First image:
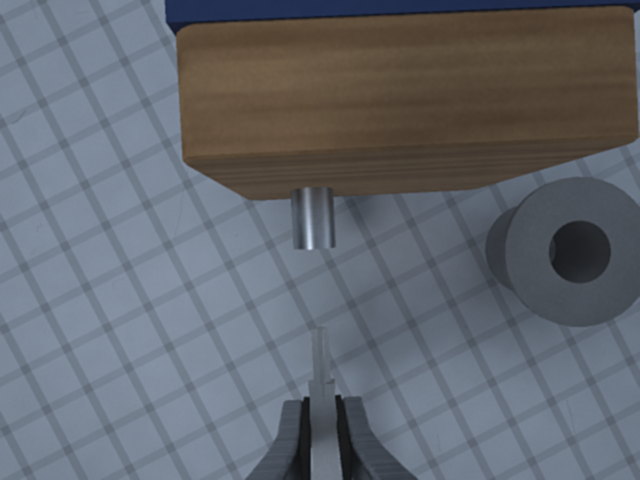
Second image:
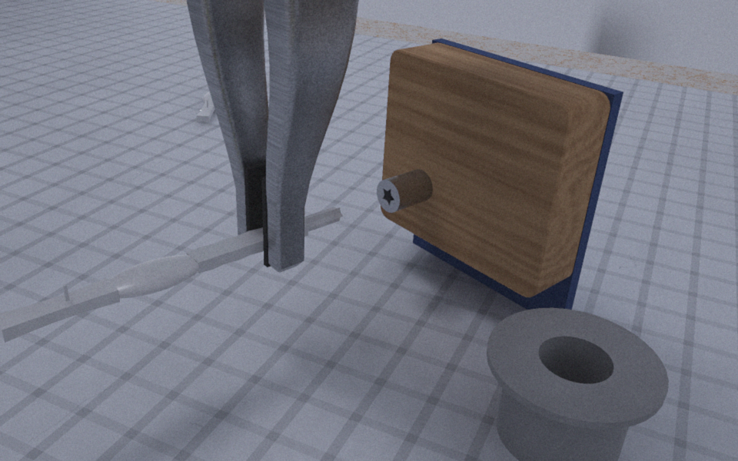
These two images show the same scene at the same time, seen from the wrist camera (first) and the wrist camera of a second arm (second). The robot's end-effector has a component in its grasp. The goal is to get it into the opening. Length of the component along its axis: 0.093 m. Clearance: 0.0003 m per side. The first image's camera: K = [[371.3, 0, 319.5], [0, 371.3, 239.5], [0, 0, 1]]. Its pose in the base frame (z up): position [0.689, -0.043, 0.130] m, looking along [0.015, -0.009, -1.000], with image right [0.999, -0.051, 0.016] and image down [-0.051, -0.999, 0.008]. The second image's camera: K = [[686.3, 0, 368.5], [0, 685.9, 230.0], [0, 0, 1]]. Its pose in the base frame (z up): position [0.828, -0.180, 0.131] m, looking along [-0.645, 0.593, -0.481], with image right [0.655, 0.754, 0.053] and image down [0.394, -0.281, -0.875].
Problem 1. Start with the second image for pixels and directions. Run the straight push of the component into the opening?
Yes. It's lined up and straight, so slide it straight in.
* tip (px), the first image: (318, 327)
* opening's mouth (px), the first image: (314, 248)
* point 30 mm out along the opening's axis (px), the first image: (320, 368)
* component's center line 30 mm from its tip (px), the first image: (324, 447)
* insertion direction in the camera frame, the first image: [-0.05, -1.00, -0.01]
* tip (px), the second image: (338, 213)
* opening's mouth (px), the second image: (387, 196)
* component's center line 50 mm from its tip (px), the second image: (183, 265)
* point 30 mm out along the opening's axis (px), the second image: (310, 222)
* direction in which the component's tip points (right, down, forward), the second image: [0.75, -0.28, 0.59]
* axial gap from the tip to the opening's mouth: 20 mm
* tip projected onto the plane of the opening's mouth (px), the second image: (387, 196)
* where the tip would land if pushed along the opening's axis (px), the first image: (314, 248)
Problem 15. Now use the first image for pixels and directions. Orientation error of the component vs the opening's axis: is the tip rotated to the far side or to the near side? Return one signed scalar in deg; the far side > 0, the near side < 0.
0.0
